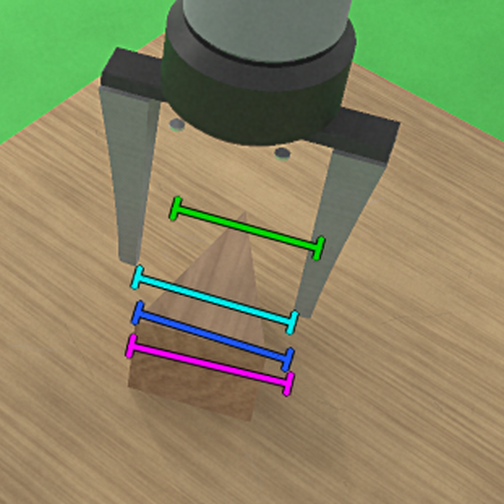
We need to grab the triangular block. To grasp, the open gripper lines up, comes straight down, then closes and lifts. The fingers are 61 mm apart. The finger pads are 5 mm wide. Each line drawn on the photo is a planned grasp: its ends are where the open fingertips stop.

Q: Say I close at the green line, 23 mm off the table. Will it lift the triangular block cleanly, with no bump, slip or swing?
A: No
